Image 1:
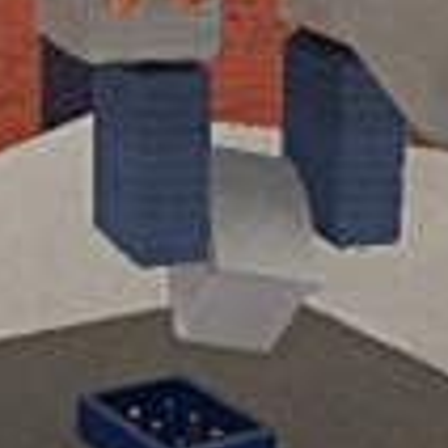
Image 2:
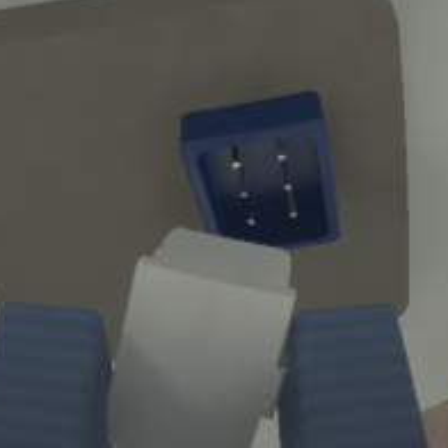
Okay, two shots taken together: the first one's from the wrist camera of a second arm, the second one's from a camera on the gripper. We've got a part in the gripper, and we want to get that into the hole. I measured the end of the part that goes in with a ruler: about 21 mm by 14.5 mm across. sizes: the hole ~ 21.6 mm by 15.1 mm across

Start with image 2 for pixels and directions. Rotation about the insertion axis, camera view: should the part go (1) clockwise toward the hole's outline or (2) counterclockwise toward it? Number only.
2

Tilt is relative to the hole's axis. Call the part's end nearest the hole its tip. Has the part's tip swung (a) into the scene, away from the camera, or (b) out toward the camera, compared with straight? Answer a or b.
a

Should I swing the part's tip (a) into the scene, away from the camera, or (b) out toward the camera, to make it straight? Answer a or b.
b

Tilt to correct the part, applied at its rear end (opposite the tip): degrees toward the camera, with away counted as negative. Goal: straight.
-34°

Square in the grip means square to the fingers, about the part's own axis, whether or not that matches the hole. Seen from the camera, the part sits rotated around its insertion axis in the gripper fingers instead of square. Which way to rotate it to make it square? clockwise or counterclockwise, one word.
counterclockwise

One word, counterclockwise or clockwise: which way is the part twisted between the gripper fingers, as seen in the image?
clockwise

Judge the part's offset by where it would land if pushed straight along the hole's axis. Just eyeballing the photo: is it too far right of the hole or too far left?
It's too far left.

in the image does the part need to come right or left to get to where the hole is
right

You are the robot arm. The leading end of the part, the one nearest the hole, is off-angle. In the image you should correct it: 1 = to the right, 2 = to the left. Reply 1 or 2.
2

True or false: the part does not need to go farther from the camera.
True
